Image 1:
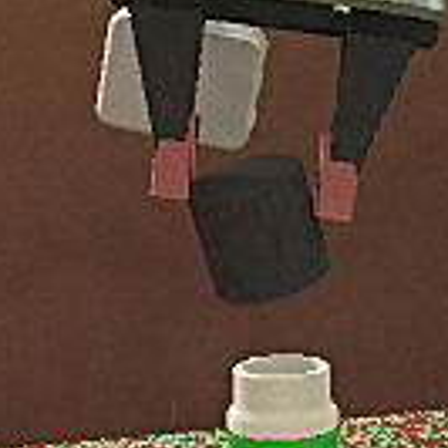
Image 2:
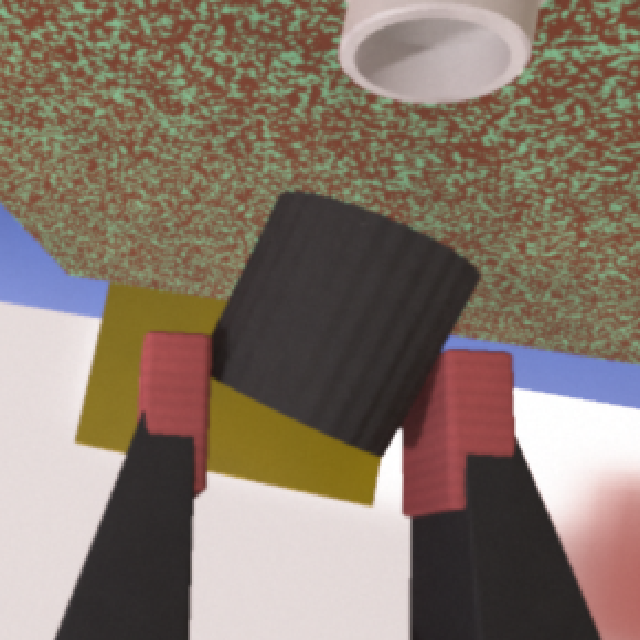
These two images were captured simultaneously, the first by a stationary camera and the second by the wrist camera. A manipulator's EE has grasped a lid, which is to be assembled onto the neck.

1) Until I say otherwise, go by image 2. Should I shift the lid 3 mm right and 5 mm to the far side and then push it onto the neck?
No. That move goes the wrong way. Tilt the lid's tail end 16.0° right and 8.1° to the near side, pivoting on its leading end. Shift the lid 3 mm right and 5 mm to the near side. Then slide it straight on.
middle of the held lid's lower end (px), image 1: (273, 277)
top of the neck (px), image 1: (281, 366)
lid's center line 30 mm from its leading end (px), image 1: (243, 177)
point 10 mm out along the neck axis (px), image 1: (280, 331)
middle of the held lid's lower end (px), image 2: (376, 236)
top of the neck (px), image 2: (429, 60)
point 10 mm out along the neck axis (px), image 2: (417, 123)
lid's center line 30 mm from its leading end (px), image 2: (287, 410)
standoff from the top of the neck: 26 mm
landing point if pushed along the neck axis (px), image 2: (407, 75)
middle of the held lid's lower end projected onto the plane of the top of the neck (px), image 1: (275, 370)
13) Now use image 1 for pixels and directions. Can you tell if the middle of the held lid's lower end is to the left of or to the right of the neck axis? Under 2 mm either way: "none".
none
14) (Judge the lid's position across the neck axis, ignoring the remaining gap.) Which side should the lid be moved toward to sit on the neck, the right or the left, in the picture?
right
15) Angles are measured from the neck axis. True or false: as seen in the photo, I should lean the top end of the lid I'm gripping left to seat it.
False
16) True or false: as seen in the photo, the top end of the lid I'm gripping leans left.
True
